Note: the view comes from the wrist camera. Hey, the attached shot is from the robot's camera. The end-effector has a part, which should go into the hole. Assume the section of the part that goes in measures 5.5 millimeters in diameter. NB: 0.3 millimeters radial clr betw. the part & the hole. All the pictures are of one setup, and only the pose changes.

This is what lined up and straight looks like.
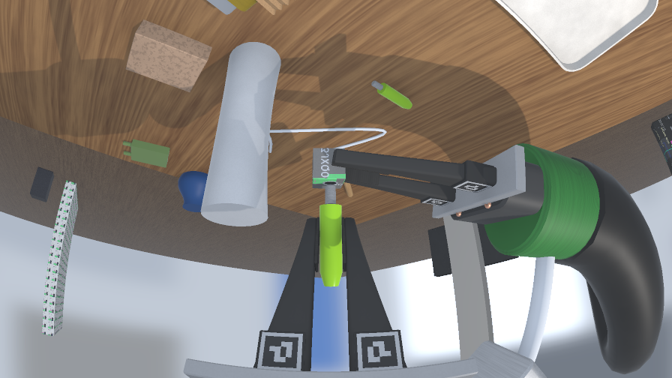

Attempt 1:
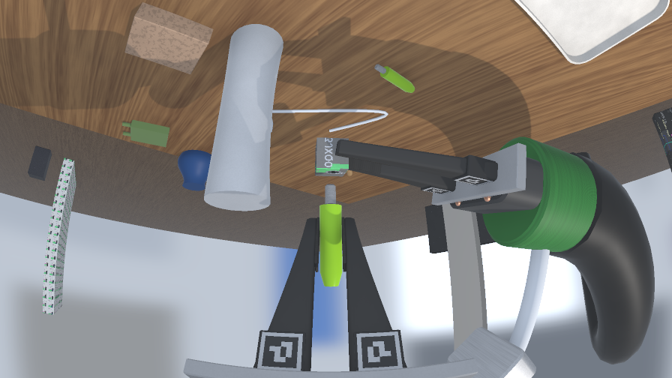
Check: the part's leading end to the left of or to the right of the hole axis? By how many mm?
left, 1.5 mm
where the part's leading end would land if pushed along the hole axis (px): (330, 171)
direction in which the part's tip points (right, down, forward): [-0.01, -0.98, 0.21]
